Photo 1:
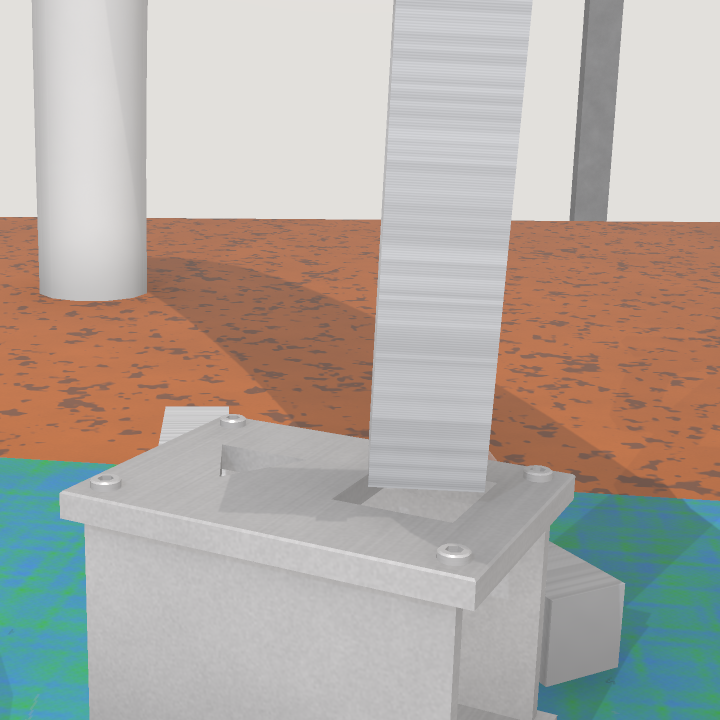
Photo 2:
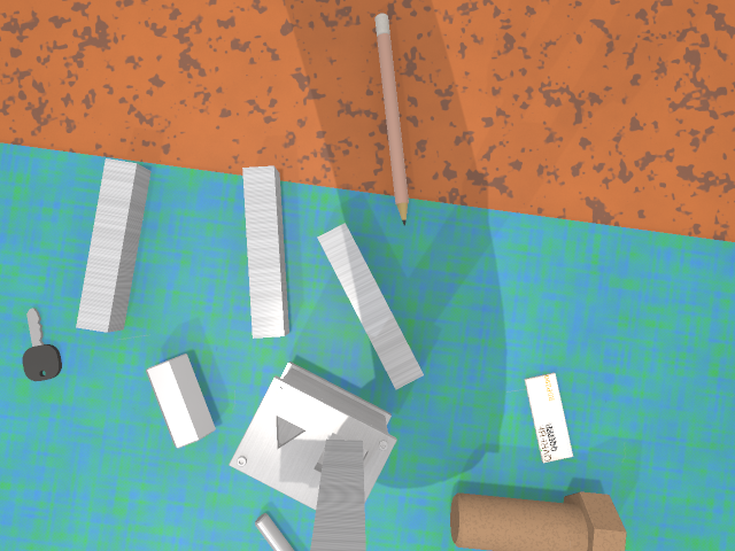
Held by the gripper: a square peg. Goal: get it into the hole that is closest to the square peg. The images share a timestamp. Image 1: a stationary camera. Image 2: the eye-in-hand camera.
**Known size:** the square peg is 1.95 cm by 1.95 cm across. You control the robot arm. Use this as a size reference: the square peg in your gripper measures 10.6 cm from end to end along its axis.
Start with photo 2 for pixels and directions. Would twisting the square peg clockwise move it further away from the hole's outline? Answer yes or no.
No
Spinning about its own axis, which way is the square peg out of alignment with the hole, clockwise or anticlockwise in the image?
It's out anticlockwise.
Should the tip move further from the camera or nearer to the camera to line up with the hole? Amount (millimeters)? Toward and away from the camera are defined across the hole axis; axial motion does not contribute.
Further, 3 mm
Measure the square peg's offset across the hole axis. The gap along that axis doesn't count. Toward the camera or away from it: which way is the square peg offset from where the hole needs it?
Toward
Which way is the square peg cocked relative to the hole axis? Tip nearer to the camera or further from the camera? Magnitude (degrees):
Nearer, 8°
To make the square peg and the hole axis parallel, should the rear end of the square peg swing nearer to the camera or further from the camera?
Nearer
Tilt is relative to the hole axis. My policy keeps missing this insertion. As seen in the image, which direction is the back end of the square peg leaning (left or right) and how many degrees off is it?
Right, 2 degrees
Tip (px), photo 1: (424, 463)
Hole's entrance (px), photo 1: (416, 490)
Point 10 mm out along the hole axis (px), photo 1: (418, 435)
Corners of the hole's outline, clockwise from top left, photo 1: (331, 499), (384, 462), (497, 482), (452, 522)
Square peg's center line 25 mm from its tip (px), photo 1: (434, 329)
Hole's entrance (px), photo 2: (341, 460)
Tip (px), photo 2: (343, 457)
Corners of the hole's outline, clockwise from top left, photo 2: (332, 432), (368, 451), (350, 487), (313, 468)
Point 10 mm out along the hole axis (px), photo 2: (340, 467)
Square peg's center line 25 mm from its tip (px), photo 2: (342, 483)
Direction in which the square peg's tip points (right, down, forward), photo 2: [-0.02, -0.12, 0.99]
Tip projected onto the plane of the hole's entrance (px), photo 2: (344, 454)
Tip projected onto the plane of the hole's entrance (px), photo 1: (423, 485)
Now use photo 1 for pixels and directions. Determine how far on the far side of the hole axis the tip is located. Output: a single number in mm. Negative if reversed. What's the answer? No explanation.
3
